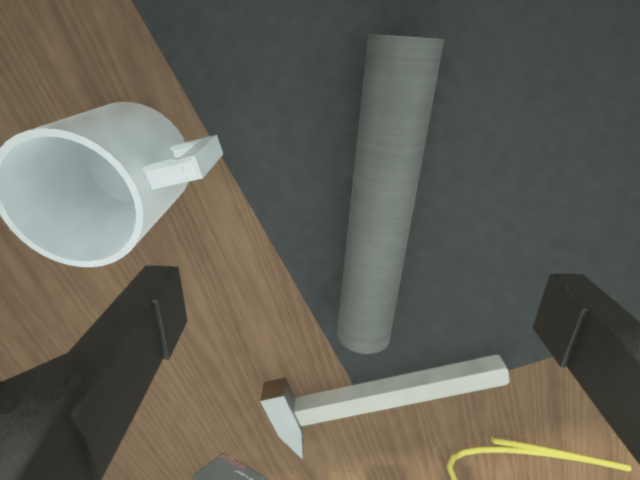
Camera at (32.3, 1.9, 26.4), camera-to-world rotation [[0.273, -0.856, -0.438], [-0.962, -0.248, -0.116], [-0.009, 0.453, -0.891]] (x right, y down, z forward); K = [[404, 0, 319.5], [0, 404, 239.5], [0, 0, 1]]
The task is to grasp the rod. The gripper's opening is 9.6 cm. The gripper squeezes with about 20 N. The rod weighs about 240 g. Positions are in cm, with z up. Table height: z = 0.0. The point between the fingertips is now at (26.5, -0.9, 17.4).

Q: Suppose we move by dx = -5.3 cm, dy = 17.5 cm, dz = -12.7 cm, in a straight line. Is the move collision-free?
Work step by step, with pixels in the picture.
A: Path of the gripper's tip: (361, 297) to (14, 168)
Height above the table: 17.4 cm to 4.6 cm
After 18.0 cm, a finger hits the mug at (141, 207).
Answer: No.

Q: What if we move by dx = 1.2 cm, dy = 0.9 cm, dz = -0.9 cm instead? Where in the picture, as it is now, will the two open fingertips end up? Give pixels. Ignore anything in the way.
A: (167, 232) and (516, 239)

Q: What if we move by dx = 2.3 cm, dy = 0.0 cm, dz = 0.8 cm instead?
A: (185, 233) and (609, 242)

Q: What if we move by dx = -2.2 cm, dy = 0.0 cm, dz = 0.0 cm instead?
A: (174, 353) and (501, 360)

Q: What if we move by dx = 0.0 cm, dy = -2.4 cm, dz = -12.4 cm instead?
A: (298, 175) and (472, 178)

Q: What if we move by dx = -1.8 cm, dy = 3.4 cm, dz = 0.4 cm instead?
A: (45, 326) and (400, 333)

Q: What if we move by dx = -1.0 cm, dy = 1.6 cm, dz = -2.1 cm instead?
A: (151, 269) and (449, 275)
